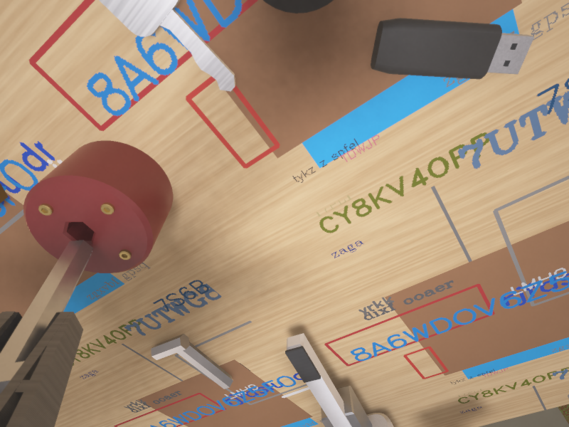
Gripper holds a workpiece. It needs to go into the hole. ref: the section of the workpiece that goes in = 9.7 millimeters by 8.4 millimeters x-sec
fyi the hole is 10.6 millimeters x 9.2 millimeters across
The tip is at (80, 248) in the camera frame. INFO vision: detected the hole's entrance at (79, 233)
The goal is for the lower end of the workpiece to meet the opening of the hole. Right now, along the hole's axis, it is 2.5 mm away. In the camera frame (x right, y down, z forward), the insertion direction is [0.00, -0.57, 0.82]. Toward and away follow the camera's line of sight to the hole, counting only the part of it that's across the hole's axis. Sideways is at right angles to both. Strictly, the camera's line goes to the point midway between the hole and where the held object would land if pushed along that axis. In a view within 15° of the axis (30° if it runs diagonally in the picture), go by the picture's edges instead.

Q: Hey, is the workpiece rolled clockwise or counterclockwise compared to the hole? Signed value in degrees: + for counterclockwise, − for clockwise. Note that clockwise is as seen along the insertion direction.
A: -1
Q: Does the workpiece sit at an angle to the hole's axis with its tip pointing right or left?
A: left
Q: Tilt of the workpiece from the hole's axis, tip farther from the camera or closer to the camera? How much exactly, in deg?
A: farther, 10 degrees
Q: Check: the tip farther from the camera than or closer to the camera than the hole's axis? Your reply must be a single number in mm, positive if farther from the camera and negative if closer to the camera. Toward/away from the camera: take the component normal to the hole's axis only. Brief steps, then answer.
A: Tip at (80, 248), hole at (79, 233)
Gap along the axis ≈ 2.5 mm
Pushed straight in, it lands at (83, 244)
Its miss has a component of 7.8 px farther from the camera
Scale that way ≈ 1.86 px/mm
Offset = 7.8 / 1.86 = 4.2 mm
So: 4.2
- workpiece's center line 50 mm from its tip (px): (15, 366)
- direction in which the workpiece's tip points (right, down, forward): [-0.17, -0.51, 0.85]
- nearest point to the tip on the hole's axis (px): (76, 237)
